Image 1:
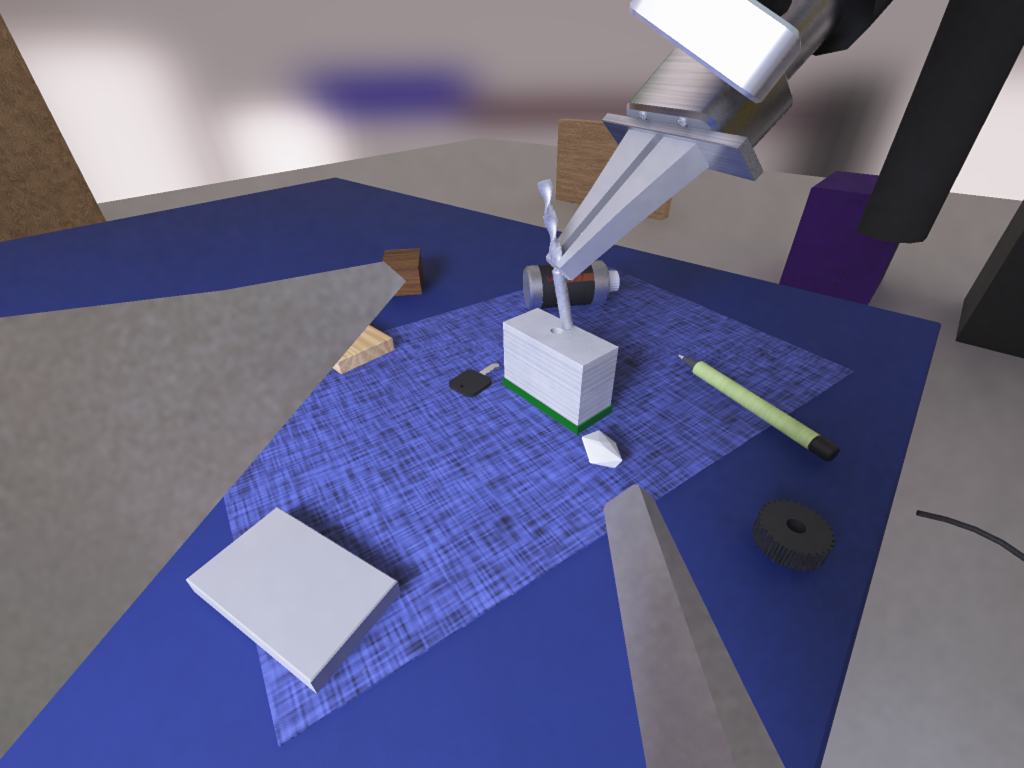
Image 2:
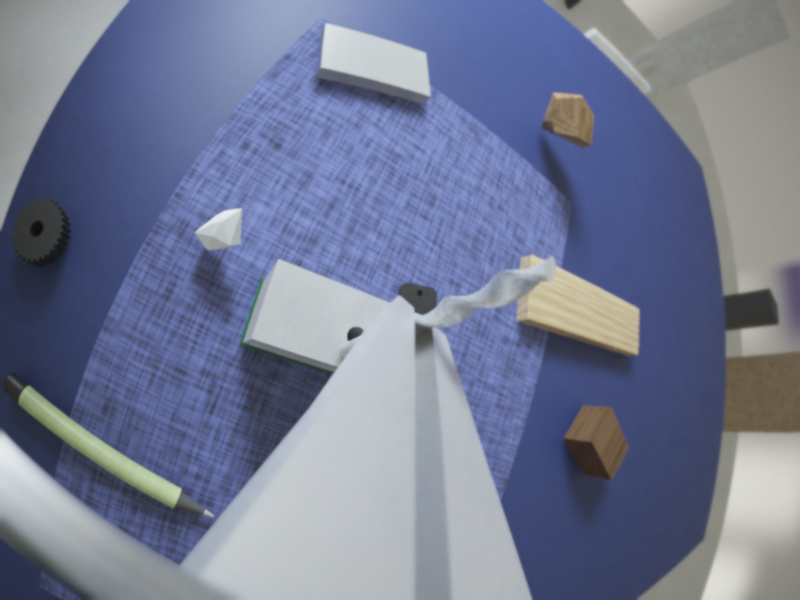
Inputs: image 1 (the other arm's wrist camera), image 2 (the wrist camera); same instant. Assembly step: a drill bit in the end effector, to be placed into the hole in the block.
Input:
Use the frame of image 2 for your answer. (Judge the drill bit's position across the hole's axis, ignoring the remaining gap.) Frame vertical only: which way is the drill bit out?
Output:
Toward the bottom
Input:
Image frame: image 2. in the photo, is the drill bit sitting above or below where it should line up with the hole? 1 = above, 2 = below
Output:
2
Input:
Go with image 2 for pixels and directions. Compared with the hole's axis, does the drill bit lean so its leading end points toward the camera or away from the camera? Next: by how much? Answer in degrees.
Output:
toward, 8°
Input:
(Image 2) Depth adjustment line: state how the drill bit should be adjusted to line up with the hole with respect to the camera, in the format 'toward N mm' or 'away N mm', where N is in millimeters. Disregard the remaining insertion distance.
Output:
away 5 mm
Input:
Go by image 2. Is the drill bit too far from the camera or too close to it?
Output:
Too close to the camera, by 5 mm.
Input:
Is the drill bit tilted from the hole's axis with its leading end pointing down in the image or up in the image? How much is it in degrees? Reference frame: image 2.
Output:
down, 9°
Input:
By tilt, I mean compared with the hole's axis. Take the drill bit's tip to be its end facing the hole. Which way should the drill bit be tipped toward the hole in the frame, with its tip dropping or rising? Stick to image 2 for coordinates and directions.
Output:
rising
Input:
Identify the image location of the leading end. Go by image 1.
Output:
[567, 327]
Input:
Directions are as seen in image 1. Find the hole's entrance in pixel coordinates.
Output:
[556, 330]
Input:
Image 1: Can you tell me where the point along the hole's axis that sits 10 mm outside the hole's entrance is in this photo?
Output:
[557, 316]
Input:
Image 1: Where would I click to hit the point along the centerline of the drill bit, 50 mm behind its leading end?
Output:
[555, 254]
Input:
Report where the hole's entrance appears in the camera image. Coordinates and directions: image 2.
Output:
[356, 336]
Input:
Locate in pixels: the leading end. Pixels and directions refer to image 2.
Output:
[346, 352]
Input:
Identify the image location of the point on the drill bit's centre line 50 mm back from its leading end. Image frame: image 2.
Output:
[428, 319]
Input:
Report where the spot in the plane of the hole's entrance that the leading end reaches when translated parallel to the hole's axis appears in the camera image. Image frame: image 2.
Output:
[346, 353]
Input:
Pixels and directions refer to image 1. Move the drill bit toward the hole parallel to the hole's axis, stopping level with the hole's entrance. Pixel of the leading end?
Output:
[567, 328]
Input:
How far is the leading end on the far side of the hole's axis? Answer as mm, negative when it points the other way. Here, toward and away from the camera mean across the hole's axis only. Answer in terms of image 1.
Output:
4
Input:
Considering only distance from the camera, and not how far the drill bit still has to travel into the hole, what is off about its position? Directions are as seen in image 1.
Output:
It is too far from the camera
